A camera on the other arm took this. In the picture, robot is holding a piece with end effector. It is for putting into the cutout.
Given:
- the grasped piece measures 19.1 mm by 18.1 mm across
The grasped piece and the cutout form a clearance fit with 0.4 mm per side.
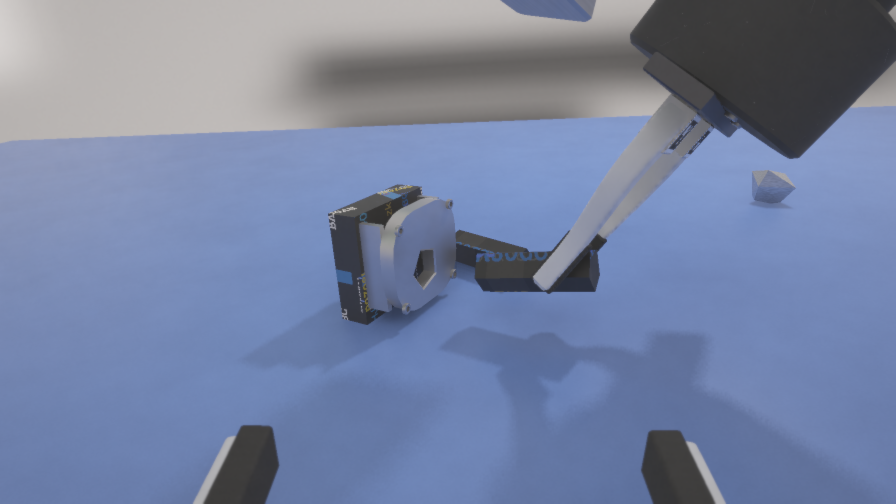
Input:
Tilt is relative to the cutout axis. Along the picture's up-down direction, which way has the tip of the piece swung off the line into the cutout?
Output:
Downward
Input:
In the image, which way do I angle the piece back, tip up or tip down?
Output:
Tip up
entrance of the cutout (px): (426, 267)
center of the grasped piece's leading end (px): (482, 270)
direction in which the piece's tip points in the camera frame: [-0.88, 0.03, 0.47]
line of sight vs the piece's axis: 66 degrees
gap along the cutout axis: 30 mm
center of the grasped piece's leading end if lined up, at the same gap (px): (480, 277)
